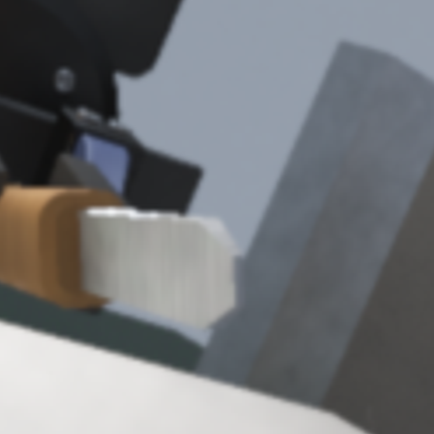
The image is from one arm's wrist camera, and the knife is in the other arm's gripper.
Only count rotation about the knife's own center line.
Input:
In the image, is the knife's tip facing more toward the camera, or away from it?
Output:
toward
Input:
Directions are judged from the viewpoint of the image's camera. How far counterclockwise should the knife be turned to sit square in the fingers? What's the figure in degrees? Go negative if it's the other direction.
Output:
-19
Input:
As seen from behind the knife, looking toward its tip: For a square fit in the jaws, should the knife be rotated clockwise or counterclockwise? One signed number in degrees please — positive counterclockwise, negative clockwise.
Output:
+19
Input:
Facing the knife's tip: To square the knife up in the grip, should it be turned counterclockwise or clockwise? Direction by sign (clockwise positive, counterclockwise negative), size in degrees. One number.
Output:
+19
